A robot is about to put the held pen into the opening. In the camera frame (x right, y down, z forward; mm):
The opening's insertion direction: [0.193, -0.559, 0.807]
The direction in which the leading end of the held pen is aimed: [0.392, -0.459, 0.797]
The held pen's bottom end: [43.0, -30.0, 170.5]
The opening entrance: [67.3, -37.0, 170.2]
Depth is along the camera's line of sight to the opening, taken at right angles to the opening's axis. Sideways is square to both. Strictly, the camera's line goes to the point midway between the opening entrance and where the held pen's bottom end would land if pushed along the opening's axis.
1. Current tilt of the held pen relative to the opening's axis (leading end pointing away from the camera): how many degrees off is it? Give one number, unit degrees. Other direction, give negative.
8.1
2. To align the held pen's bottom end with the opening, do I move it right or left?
right
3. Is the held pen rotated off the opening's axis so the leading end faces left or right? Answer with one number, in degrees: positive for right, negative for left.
9.9
